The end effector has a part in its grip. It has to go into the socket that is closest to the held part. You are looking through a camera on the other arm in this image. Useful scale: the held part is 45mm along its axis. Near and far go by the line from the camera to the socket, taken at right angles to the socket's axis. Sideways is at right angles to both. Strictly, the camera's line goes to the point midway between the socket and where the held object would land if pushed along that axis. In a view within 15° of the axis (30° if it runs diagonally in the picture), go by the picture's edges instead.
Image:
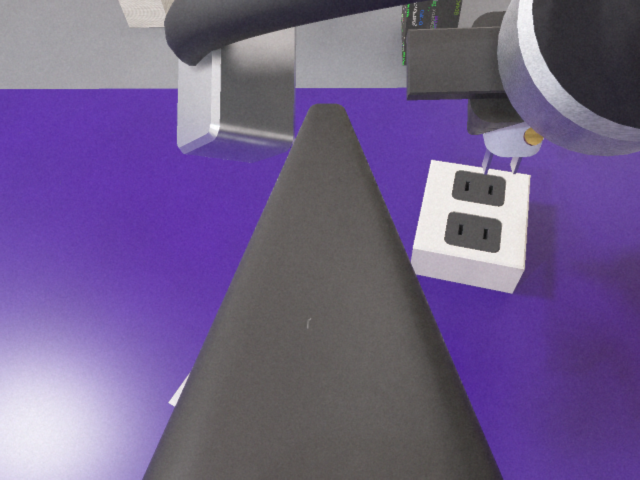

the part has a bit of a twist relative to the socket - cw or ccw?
ccw
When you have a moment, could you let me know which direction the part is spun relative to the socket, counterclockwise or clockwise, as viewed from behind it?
Counterclockwise
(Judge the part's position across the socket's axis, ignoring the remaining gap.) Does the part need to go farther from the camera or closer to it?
Closer to the camera, by 4.6 mm.
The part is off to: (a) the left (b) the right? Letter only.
b
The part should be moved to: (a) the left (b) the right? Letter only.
a
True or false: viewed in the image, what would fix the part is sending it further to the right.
False
